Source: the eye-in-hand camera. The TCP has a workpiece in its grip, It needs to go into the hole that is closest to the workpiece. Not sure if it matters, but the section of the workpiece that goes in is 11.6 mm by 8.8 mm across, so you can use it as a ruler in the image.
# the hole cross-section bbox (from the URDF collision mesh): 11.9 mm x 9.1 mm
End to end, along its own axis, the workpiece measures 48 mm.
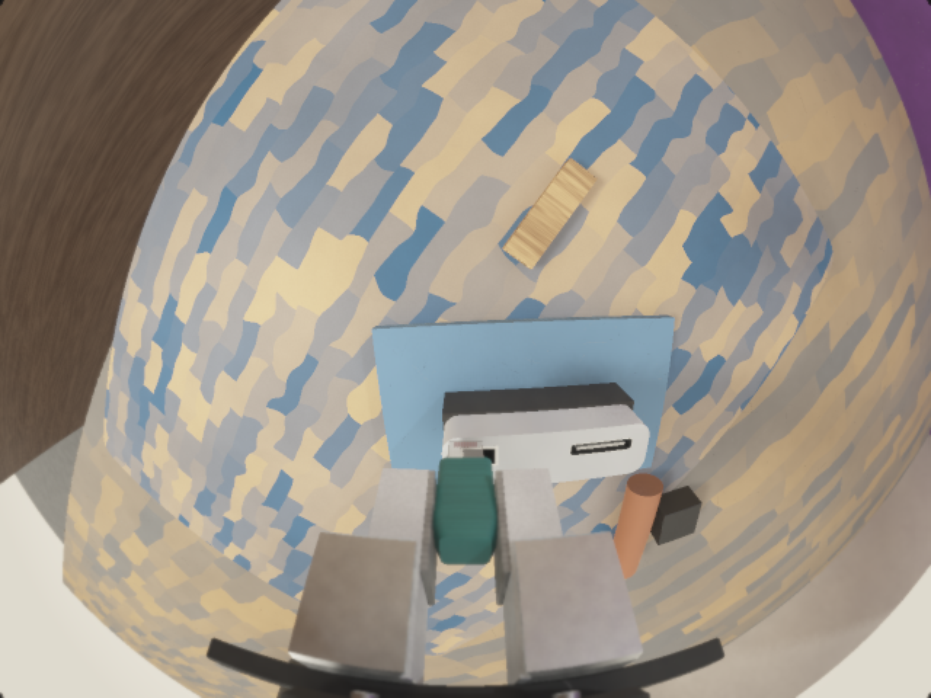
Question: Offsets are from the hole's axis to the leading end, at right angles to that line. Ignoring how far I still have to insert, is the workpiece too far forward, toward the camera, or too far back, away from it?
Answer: It's too far forward.
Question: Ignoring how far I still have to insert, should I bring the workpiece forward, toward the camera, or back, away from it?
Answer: I should bring it back.
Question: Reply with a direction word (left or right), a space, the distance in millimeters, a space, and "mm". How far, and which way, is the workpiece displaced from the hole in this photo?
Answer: left 5 mm
